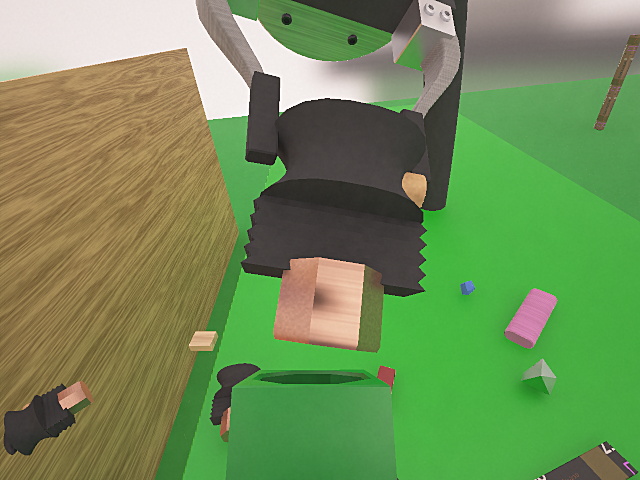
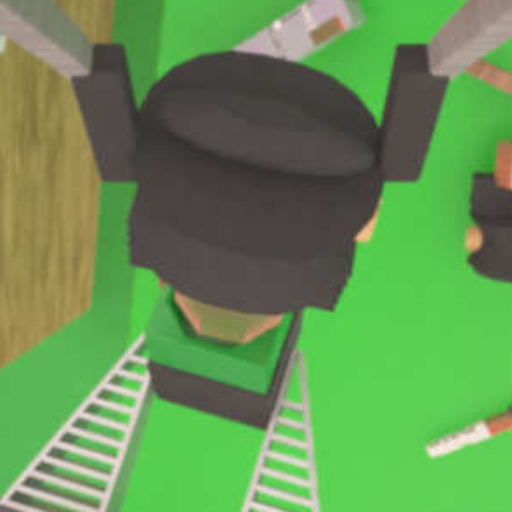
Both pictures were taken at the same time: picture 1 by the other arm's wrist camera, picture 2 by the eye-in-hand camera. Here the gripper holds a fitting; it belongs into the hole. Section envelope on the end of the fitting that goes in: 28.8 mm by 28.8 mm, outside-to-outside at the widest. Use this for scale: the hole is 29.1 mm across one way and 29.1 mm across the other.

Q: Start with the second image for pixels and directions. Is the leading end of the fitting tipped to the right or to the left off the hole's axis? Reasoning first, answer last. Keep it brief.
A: Leading end at (231, 293)
50 mm back along its center line: (253, 188)
If it were straight, that would be at (223, 179)
The difference has a component of 29.0 px to the right
At about 4.7 px/mm, that's 29.0 / 4.7 = 6.2 mm
Its tail end leans asin(6.2 / 50) = 7° that way, so its leading end points to the left
So: Left
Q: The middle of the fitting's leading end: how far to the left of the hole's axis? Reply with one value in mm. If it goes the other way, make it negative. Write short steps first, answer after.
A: Leading end at (231, 293), hole at (224, 296)
Gap along the axis ≈ 8.2 mm
Pushed straight in, it lands at (232, 308)
Its miss has a component of 6.7 px to the right
Scale that way ≈ 3.54 px/mm
Offset = 6.7 / 3.54 = 1.9 mm
So: -1.9
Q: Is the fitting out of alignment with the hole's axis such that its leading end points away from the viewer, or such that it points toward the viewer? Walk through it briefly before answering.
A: If it were straight, the fitting would be seen about 29° from end-on
It's seen about 27° from end-on
Its tail end leans 29 - 27 = 2° toward the viewer, so its leading end points away from the viewer
So: Away
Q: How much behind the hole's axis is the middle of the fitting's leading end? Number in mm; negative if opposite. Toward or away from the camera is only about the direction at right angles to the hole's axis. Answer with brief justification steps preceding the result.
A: The second image: leading end at (231, 293), hole at (224, 296)
The first image: leading end at (323, 345), hole at (311, 376)
Let g be the gap along the axis, d the offset away from the second image's camera, and s the offset to the right in the second image
s ≈ 1.9 mm
In the second image it looks 0.5 mm out along the axis: 0.48 g + 0.88 d - 0.01 s = 0.5
In the first image it looks 7.9 mm out along the axis: 0.99 g + 0.1 d + 0.04 s = 7.9
Solving: g = 8.3 mm, d = -3.9 mm
So: -3.9
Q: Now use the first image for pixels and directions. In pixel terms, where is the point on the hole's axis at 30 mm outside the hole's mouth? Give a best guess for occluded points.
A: (311, 270)
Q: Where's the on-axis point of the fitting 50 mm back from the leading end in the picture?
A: (342, 185)
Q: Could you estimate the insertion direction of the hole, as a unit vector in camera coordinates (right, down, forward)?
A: [0.00, 0.95, -0.30]
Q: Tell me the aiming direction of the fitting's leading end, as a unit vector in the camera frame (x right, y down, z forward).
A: [-0.13, 0.95, -0.30]
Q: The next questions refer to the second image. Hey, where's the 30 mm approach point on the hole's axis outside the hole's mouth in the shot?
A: (219, 238)
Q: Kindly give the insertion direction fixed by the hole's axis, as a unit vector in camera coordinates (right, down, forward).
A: [0.00, 0.36, 0.93]
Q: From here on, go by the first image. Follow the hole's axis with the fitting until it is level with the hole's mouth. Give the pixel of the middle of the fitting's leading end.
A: (323, 377)
